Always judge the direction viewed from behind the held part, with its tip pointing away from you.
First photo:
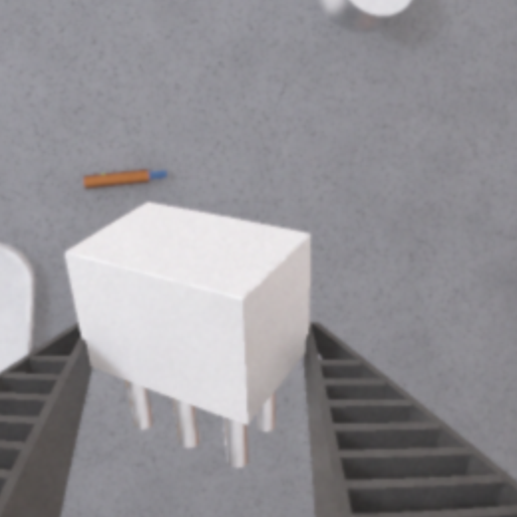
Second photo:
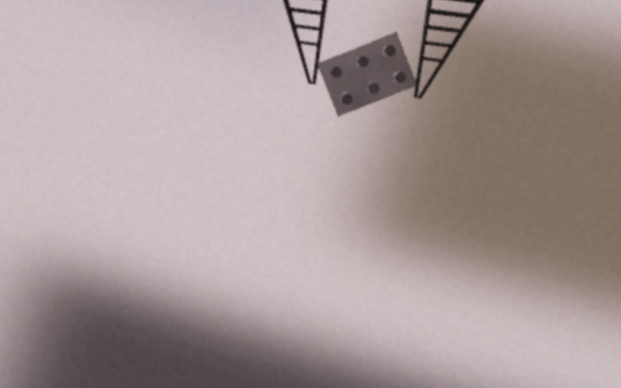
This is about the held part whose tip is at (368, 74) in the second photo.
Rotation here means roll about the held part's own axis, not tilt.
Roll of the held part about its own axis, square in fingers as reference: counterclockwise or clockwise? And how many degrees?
29 degrees clockwise
